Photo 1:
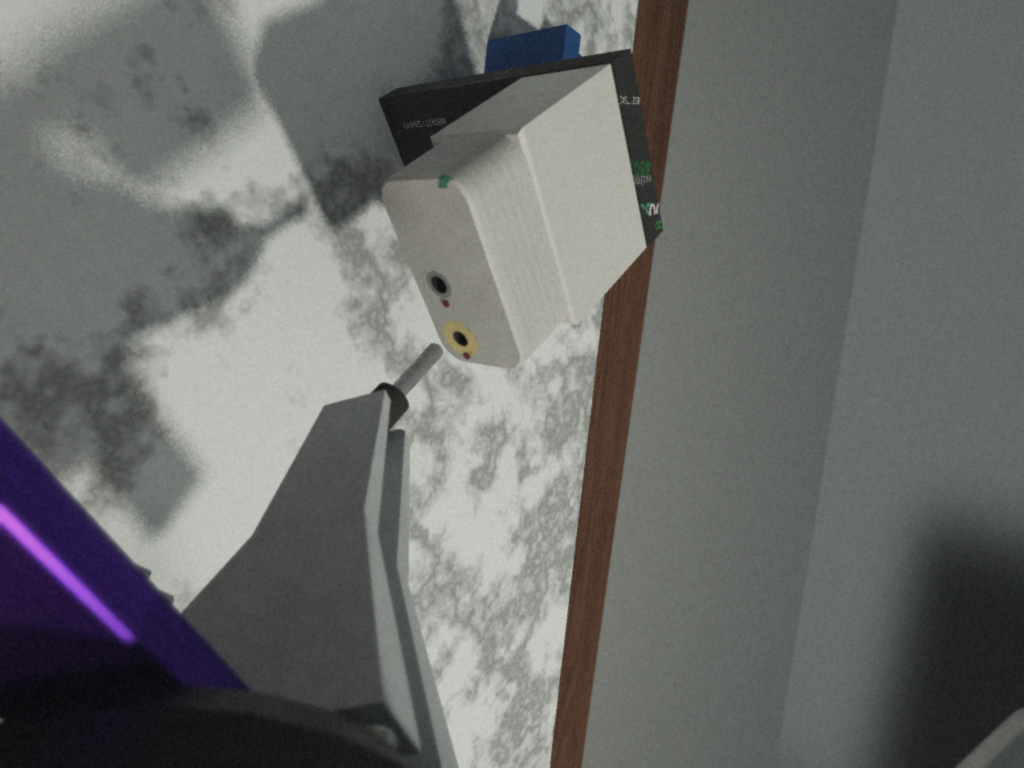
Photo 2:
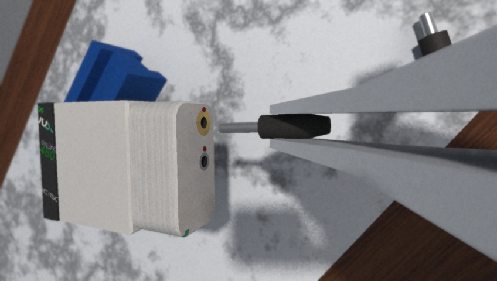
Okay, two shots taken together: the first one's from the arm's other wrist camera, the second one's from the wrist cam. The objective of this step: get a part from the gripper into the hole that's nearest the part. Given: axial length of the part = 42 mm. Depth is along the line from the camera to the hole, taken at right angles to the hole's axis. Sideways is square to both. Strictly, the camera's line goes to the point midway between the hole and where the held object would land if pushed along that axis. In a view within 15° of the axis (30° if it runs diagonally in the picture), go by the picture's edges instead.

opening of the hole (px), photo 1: (460, 338)
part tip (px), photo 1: (437, 347)
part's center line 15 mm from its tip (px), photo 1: (401, 388)
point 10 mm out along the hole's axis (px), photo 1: (435, 362)
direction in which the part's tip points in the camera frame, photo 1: [0.49, -0.64, 0.59]
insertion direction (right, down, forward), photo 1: [0.55, -0.61, 0.57]
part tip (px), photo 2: (220, 128)
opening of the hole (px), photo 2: (203, 122)
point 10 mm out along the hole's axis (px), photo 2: (226, 122)
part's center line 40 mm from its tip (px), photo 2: (324, 125)
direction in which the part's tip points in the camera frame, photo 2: [-0.87, 0.00, 0.49]
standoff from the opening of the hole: 7 mm
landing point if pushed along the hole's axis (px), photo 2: (204, 127)
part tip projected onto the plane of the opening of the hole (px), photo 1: (455, 331)
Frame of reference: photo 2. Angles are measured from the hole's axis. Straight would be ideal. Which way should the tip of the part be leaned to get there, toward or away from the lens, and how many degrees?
Toward the lens, 4°
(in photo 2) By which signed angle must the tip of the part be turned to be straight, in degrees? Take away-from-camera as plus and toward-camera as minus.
-4°
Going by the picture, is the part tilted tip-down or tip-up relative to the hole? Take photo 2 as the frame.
tip-down
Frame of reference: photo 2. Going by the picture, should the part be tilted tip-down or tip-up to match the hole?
tip-up
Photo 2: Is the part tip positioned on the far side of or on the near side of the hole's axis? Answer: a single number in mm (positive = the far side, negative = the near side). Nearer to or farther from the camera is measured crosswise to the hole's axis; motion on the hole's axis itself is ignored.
+1
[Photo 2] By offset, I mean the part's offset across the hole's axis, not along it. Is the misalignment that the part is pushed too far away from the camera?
Yes
